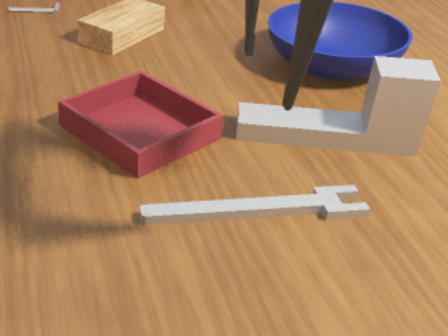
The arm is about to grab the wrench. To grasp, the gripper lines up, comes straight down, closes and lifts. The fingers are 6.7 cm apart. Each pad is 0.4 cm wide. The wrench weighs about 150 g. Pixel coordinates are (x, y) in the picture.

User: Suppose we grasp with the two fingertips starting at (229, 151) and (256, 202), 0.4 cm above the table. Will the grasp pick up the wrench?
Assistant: No.
